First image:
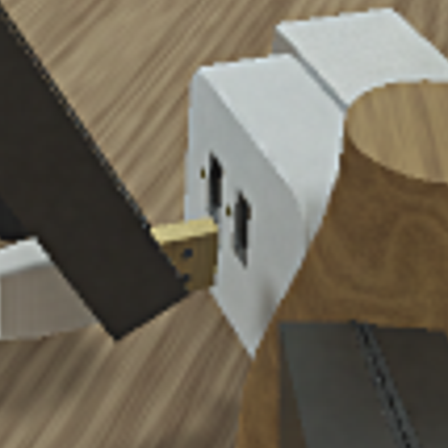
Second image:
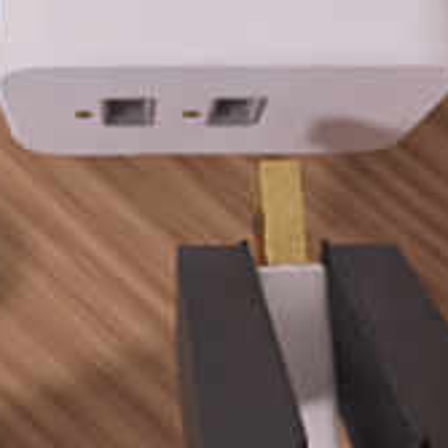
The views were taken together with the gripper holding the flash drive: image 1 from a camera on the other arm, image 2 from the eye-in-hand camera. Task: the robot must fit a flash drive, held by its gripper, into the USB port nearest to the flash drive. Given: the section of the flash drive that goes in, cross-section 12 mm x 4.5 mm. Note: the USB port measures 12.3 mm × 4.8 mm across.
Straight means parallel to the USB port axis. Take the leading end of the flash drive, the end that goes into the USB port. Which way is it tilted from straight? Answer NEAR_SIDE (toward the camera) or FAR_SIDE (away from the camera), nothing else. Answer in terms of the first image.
FAR_SIDE
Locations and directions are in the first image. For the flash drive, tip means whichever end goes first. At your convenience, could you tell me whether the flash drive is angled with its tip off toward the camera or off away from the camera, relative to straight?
Away
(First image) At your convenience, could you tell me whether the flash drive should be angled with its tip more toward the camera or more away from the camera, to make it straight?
Toward
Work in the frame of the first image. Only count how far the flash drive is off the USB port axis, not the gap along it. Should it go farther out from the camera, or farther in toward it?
Farther out from the camera, 3.0 mm.
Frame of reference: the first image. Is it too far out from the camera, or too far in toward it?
Too far in toward the camera, 3.0 mm.
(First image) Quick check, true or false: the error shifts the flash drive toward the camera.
True
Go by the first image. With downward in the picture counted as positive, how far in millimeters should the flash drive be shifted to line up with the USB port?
-3.0 mm
